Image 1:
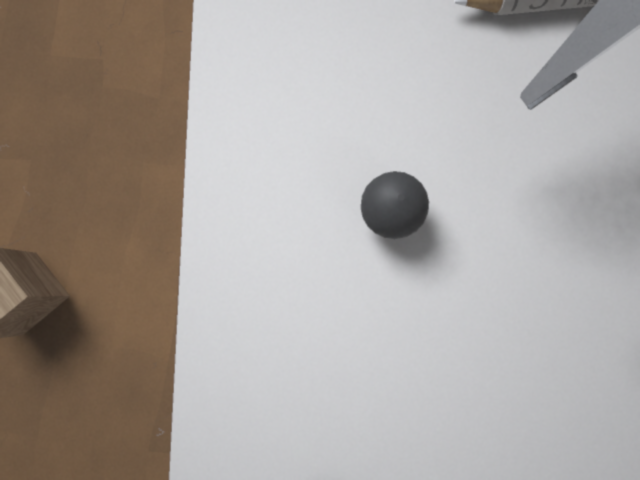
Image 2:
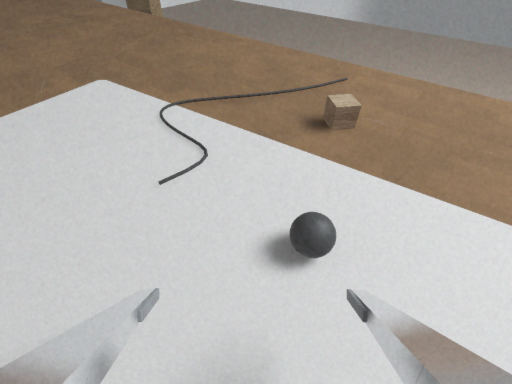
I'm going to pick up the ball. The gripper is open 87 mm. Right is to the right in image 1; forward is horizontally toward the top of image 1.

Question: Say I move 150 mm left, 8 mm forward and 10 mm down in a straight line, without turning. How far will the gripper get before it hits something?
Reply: All the way
